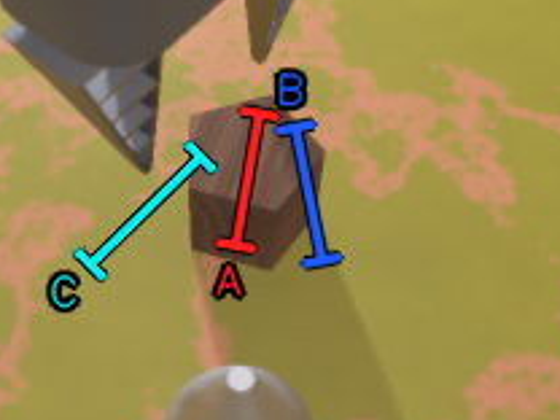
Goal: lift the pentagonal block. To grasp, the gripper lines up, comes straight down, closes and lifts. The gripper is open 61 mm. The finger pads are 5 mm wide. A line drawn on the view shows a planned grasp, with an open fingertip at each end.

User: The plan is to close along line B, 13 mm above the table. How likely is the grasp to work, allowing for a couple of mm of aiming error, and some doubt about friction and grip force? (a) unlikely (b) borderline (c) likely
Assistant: a
